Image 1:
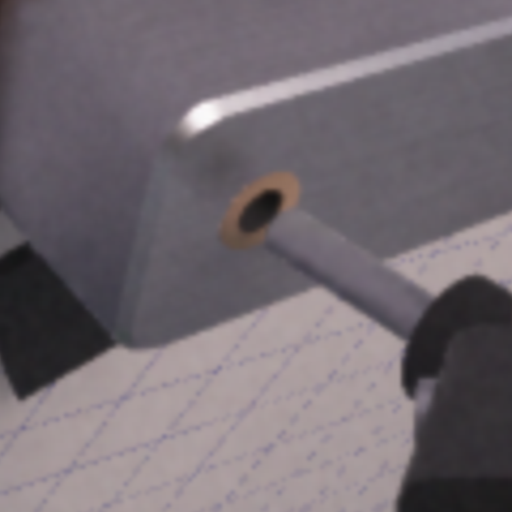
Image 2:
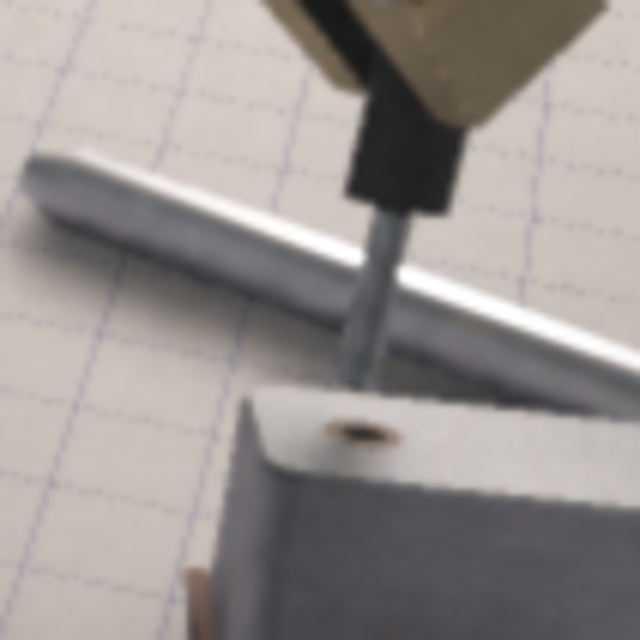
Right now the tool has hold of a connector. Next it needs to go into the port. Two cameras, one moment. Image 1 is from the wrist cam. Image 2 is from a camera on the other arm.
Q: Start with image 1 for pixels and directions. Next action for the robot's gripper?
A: Swing the connector's back end 10° to the left and 4° away from the viewer, pivoting on its tip. Move the connector 2.4 mm away from the viewer. Then slide it straight in.
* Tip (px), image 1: (279, 227)
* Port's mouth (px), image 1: (260, 210)
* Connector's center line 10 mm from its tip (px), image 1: (371, 287)
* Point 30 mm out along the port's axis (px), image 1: (509, 463)
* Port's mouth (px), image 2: (363, 434)
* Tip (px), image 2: (352, 389)
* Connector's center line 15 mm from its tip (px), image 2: (387, 237)
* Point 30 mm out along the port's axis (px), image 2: (420, 134)
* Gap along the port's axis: 3.8 mm
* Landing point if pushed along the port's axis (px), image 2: (345, 425)
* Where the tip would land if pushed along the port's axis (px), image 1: (249, 197)
